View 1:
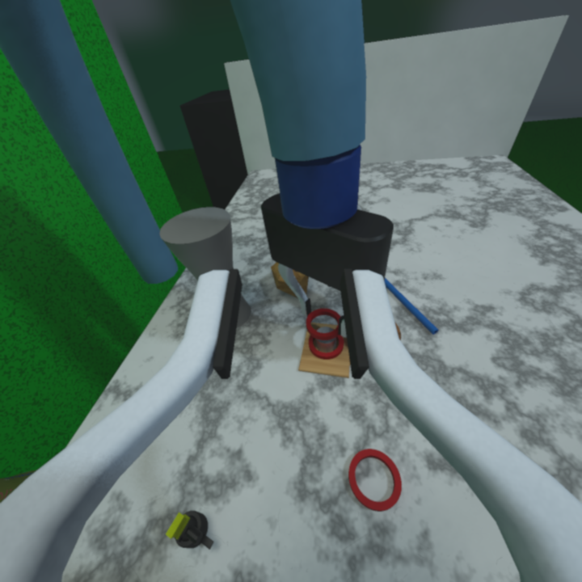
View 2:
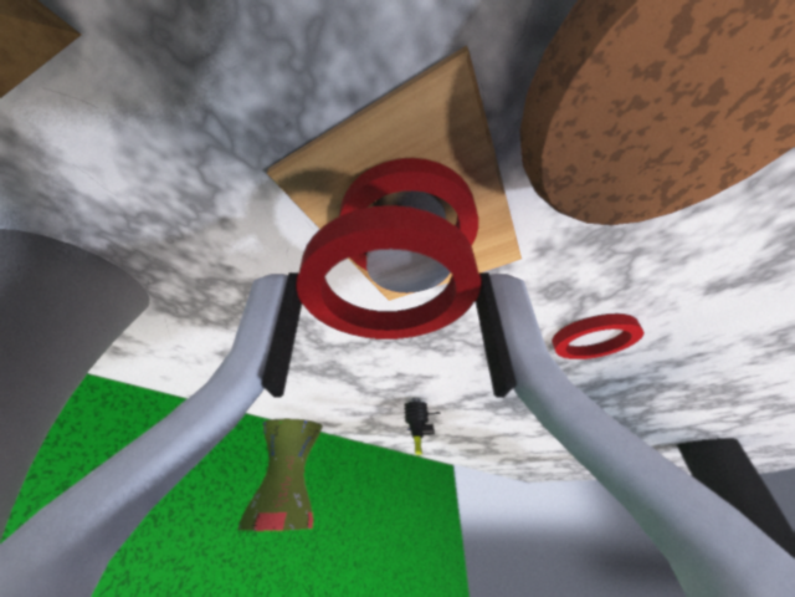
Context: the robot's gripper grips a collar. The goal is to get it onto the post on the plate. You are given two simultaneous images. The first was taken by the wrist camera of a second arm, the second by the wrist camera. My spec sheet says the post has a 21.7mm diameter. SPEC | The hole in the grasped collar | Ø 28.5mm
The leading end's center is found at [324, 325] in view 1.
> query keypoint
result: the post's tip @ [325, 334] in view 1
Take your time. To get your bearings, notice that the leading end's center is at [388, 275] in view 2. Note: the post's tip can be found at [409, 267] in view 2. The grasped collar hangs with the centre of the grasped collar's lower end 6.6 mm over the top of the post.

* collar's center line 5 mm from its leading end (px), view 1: [324, 322]
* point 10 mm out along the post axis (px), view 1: [325, 329]
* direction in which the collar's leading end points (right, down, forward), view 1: [0.09, 0.72, 0.69]
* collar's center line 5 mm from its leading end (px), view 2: [388, 293]
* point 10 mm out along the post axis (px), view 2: [411, 300]
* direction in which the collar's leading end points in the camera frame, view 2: [-0.02, -0.81, 0.59]
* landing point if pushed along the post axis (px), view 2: [388, 254]
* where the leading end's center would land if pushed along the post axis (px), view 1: [324, 329]
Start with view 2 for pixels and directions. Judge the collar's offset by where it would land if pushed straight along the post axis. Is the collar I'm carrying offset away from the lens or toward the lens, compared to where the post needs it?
It's offset toward the lens.
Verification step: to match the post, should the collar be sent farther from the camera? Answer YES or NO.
YES
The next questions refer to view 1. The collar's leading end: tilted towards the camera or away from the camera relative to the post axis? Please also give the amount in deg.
0 degrees
